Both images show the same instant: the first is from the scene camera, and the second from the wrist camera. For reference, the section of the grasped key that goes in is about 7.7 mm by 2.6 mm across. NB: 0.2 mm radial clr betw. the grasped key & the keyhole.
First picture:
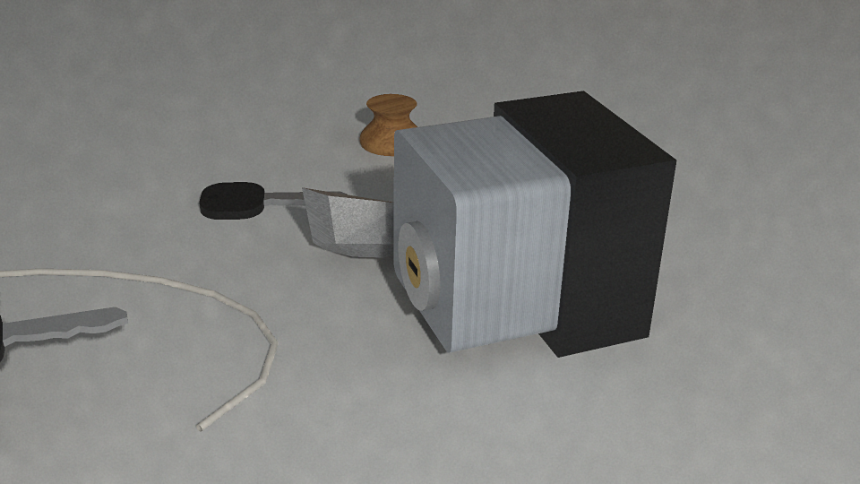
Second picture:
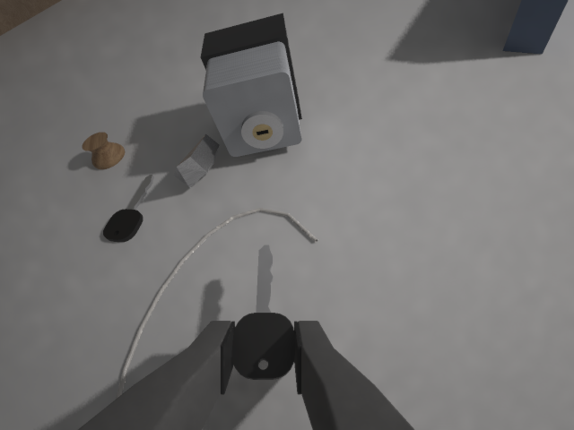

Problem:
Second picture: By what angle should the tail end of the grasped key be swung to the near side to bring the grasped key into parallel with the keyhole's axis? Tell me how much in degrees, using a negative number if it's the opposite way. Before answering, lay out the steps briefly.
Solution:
If it were straight, the grasped key would be seen about 60° from end-on
It's seen about 61° from end-on
Its tail end leans 61 - 60 = 1° to the far side, so its tip points to the near side
Answer: 1

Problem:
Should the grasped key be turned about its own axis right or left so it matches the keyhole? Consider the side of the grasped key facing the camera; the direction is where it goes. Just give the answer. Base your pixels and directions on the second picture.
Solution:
Left

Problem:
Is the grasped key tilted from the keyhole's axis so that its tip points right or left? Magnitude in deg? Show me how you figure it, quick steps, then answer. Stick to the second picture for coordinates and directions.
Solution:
Tip at [266, 246]
50 mm back along its center line: [263, 353]
If it were straight, that would be at [271, 352]
The difference has a component of 7.4 px left
At about 2.45 px/mm, that's 7.4 / 2.45 = 3.0 mm
Its tail end leans asin(3.0 / 50) = 3° that way, so its tip points right
Answer: 3° right
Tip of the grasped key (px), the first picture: [127, 317]
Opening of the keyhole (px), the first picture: [413, 266]
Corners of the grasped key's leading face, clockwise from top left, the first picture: [126, 311], [127, 317], [128, 323], [127, 317]
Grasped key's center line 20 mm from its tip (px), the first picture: [55, 328]
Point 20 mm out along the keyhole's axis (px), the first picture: [353, 278]
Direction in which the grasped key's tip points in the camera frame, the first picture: [0.95, -0.14, 0.26]
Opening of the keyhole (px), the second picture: [262, 132]
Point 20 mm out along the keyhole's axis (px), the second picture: [263, 153]
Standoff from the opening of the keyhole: 88.6 mm
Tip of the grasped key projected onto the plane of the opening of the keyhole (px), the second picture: [262, 131]
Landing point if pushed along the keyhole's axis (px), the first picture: [413, 264]
